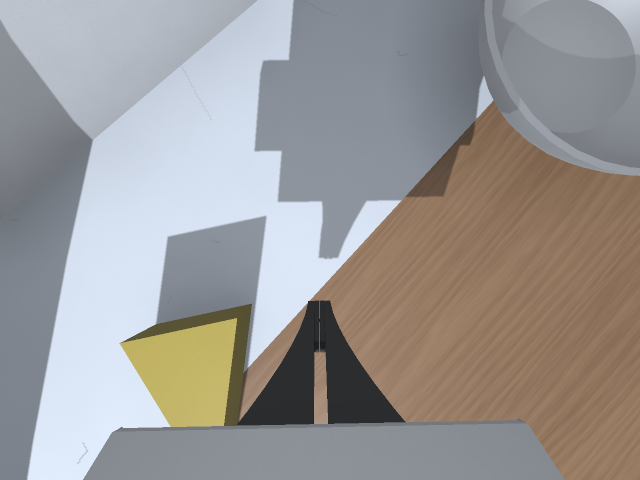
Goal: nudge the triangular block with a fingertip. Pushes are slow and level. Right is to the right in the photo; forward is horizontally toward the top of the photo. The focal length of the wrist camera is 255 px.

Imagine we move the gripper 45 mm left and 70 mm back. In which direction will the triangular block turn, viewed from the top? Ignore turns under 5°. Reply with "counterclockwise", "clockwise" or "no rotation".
clockwise

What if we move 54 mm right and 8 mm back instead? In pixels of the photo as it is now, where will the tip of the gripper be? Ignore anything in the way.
(434, 323)

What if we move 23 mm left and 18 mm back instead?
(269, 344)

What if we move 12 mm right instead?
(344, 305)

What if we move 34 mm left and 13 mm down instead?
(253, 299)

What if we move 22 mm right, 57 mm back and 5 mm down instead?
(363, 420)
